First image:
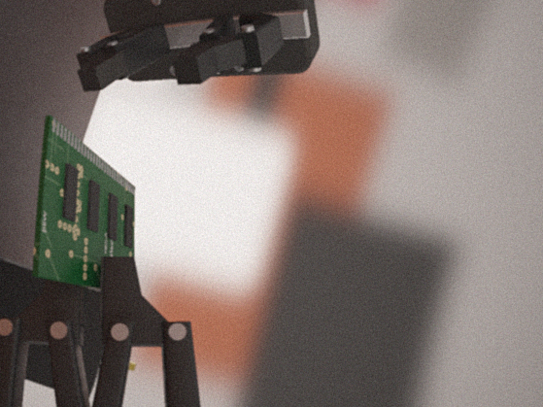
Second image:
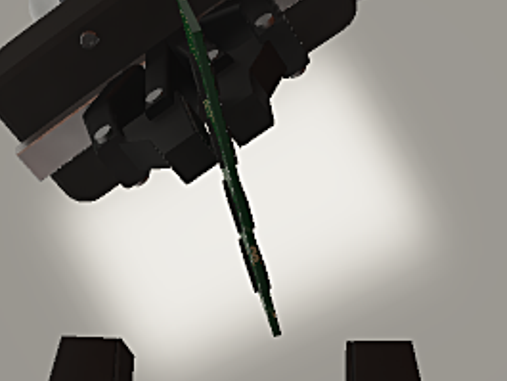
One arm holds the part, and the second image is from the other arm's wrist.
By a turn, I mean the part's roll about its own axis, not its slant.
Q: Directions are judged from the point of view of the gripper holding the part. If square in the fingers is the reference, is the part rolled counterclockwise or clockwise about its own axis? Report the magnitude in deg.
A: 20° counterclockwise

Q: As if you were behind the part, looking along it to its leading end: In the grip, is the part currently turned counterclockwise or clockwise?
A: counterclockwise
